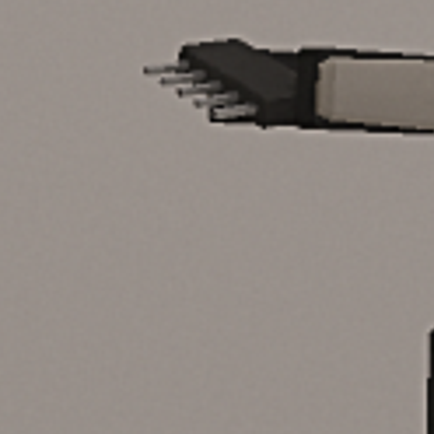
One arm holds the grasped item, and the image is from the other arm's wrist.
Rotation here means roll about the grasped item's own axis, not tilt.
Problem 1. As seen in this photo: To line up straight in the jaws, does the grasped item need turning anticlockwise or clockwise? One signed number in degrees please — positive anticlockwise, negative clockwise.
25.7
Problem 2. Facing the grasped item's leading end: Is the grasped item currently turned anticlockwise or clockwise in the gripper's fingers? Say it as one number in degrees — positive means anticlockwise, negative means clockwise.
-25.7
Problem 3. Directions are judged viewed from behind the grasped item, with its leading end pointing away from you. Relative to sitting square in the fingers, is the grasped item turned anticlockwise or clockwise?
Anticlockwise
